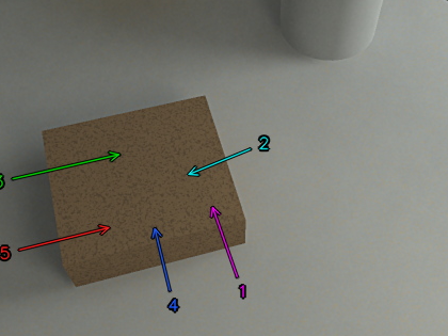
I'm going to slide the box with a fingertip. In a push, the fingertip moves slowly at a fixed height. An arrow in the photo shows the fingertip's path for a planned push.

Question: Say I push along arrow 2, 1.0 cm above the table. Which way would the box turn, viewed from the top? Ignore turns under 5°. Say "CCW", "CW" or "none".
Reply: none
